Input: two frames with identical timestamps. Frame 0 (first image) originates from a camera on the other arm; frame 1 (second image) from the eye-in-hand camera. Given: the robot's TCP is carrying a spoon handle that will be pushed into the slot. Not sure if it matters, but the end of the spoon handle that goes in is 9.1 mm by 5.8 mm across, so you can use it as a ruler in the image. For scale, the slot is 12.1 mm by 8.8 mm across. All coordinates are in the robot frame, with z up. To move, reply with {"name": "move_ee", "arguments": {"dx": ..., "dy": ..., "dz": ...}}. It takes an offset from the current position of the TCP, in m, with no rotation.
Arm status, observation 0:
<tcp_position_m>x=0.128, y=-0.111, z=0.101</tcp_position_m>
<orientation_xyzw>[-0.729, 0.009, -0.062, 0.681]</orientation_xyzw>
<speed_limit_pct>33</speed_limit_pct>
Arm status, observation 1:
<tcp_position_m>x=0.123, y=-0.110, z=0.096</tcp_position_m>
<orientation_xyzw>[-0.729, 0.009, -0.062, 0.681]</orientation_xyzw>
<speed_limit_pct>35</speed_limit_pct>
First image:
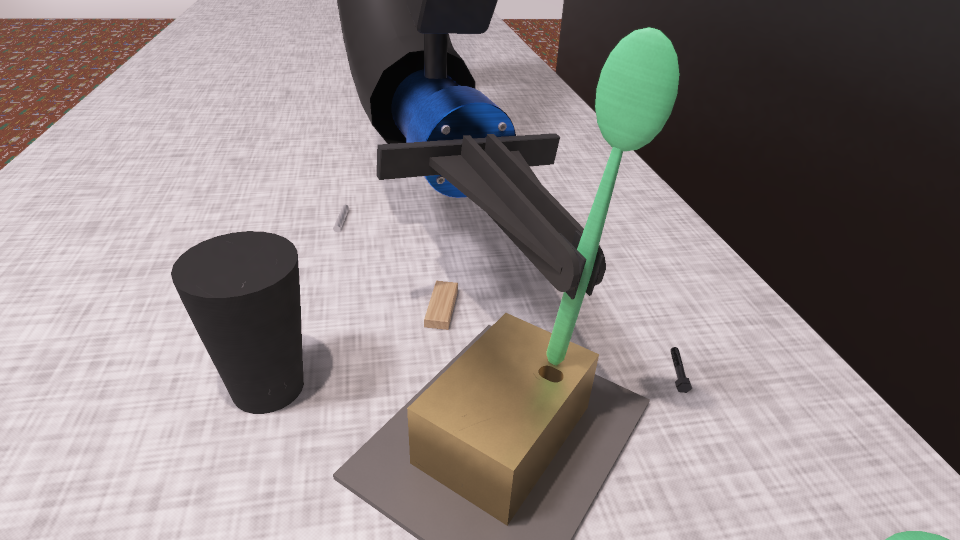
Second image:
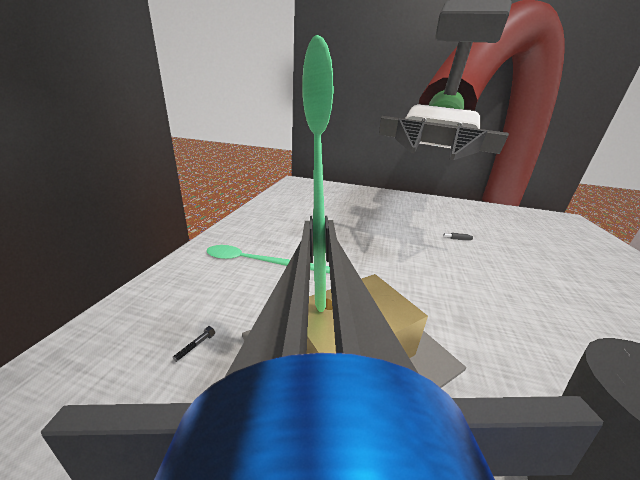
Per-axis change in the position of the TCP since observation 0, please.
x=-0.005, y=0.001, z=-0.005

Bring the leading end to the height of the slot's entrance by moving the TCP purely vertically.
{"name": "move_ee", "arguments": {"dx": 0.000, "dy": 0.000, "dz": 0.000}}
